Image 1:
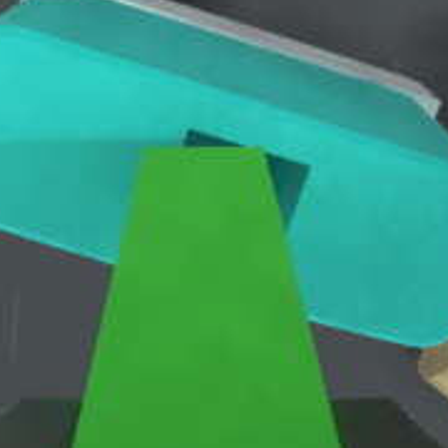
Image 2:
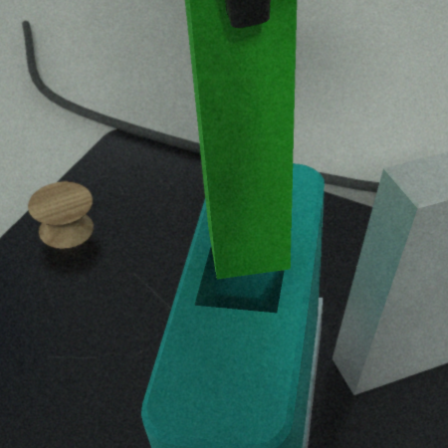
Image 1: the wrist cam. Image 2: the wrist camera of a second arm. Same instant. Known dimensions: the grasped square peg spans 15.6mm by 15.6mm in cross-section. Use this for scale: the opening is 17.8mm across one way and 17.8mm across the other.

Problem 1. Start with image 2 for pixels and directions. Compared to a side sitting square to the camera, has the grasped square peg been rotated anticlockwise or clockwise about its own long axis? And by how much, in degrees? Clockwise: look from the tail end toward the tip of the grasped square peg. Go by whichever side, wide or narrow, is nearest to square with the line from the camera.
7° anticlockwise

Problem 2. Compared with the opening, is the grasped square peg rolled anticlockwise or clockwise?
Anticlockwise

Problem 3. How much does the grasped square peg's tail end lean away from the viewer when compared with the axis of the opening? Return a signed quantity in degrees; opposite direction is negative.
1

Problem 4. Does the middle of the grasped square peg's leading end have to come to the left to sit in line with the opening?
Yes

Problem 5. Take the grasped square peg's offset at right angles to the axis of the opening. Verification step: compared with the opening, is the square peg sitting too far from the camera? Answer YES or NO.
YES

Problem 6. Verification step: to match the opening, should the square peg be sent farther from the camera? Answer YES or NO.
NO

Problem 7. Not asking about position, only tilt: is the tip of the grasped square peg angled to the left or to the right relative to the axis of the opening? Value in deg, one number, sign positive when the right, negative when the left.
-1

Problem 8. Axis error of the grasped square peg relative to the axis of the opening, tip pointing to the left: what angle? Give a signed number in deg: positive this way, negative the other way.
1

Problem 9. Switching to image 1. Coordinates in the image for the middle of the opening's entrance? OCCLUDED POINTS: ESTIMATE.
[229, 205]

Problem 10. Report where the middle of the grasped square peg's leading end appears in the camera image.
[203, 203]

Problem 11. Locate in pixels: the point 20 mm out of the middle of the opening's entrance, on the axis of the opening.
[237, 261]

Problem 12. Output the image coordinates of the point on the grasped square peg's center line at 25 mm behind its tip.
[203, 274]

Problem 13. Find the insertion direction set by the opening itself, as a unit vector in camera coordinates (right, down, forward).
[-0.02, -0.18, 0.98]

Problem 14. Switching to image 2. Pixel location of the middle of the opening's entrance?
[242, 278]

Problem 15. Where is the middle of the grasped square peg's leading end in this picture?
[248, 248]

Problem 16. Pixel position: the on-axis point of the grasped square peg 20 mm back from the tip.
[244, 175]

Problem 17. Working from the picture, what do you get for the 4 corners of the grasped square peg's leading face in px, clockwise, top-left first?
[208, 229], [276, 220], [290, 269], [217, 279]

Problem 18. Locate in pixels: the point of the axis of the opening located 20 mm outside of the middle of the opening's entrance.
[236, 210]

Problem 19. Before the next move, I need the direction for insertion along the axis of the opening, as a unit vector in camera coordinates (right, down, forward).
[0.10, 0.65, 0.75]

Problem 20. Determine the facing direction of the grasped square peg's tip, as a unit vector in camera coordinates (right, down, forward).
[0.08, 0.66, 0.75]

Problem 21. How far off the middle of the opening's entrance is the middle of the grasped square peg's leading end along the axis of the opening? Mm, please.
5 mm

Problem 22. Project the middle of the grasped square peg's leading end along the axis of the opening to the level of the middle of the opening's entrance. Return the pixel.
[249, 264]

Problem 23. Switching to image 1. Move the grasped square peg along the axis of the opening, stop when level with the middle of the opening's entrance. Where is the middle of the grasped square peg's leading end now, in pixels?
[202, 191]
